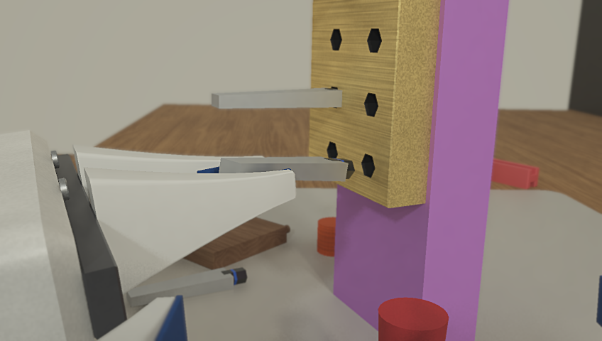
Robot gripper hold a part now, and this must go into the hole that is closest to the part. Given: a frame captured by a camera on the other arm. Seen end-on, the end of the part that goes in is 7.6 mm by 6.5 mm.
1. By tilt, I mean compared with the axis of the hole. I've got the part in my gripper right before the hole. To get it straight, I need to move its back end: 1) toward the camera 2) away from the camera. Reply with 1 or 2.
2
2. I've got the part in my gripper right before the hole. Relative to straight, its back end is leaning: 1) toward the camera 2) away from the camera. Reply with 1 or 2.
1
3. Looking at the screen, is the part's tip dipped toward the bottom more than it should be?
Yes
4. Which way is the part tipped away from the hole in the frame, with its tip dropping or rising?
dropping
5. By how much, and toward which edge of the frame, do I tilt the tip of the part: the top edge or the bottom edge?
3° toward the top edge
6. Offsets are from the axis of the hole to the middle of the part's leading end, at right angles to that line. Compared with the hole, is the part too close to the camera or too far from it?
Too far
